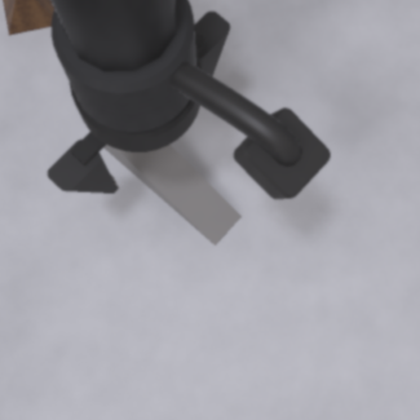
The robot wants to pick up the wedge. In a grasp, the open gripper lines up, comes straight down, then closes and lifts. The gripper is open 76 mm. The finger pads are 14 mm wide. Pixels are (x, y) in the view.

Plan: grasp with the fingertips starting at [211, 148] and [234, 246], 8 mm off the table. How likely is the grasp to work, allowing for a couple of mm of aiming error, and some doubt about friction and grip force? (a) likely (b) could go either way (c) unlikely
c
